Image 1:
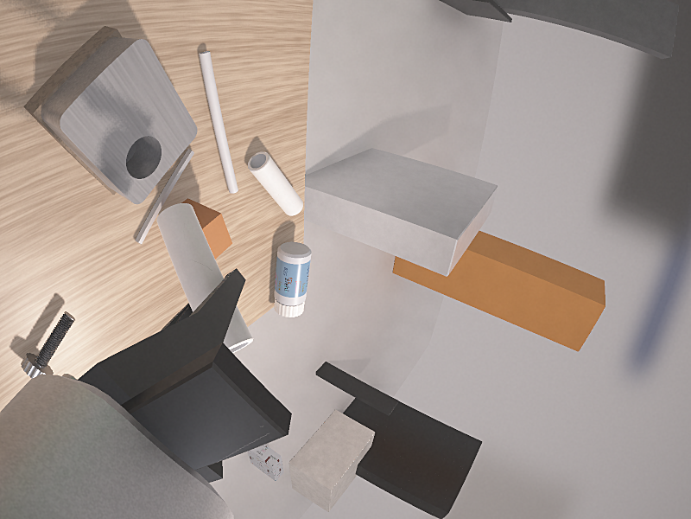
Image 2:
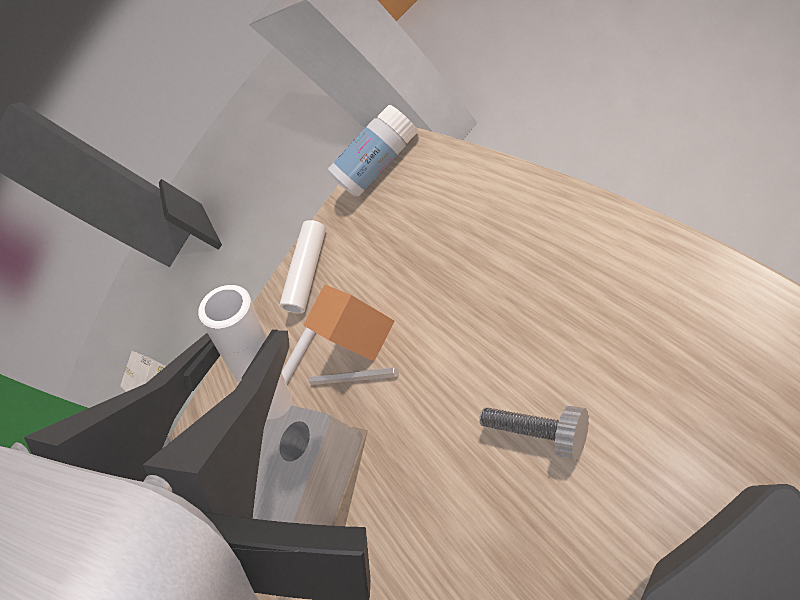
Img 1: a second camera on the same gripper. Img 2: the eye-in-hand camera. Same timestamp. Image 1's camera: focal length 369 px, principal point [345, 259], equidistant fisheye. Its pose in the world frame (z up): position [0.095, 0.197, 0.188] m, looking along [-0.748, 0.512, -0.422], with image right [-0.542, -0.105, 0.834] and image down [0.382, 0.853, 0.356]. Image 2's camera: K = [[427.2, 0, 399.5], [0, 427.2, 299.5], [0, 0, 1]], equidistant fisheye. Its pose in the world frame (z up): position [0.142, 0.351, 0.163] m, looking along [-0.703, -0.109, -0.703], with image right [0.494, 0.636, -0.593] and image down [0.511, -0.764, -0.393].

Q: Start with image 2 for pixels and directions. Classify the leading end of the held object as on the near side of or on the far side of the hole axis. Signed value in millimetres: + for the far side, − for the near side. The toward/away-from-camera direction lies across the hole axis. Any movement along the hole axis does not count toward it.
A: -12.8
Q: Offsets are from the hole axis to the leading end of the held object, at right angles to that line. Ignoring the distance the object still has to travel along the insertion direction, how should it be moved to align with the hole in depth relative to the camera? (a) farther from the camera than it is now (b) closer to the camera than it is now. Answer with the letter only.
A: a
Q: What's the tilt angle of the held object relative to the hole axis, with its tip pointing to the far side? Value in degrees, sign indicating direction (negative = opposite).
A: +30
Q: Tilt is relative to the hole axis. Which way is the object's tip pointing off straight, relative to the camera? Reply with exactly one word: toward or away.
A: away
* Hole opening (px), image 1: [144, 157]
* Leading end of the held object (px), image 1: [175, 215]
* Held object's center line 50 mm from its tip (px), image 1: [218, 317]
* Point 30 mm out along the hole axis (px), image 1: [182, 176]
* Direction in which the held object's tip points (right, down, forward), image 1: [-0.49, -0.85, 0.19]
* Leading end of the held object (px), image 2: [272, 400]
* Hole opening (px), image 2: [294, 441]
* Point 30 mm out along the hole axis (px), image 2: [247, 418]
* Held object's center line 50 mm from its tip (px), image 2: [236, 331]
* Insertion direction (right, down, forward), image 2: [0.55, 0.54, 0.64]
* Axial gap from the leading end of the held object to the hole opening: 30.6 mm
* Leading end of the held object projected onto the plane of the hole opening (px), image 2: [320, 426]
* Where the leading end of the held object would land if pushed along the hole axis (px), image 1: [137, 192]
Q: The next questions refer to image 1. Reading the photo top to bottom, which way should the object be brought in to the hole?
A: Toward the top
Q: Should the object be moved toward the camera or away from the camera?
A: toward the camera
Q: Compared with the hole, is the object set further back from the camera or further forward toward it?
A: Further back
